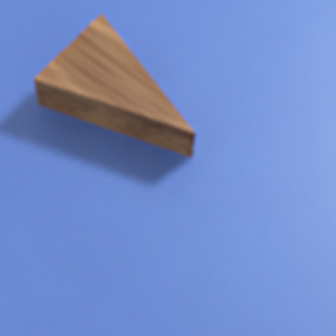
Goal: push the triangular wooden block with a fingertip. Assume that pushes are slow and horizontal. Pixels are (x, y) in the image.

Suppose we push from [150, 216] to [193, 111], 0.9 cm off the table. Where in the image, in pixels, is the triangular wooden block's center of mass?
[109, 86]

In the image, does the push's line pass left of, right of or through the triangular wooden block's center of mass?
Right of it

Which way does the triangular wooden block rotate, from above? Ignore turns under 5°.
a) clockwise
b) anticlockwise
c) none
b
